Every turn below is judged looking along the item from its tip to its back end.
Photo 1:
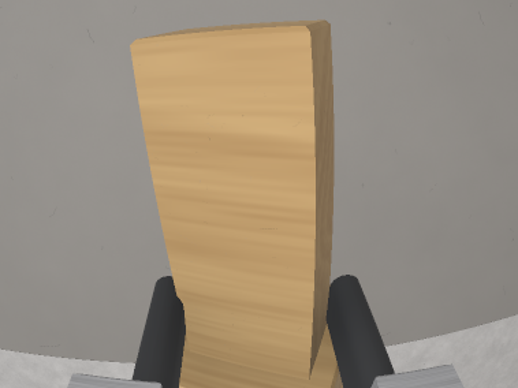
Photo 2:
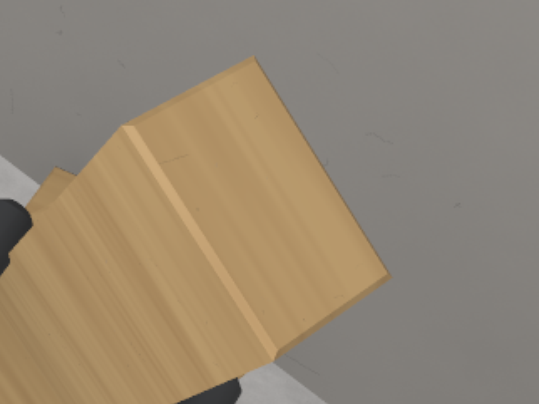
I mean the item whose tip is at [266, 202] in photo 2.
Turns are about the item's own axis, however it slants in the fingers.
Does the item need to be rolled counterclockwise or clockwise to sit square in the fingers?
counterclockwise
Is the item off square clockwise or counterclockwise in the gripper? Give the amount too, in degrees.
clockwise, 22°
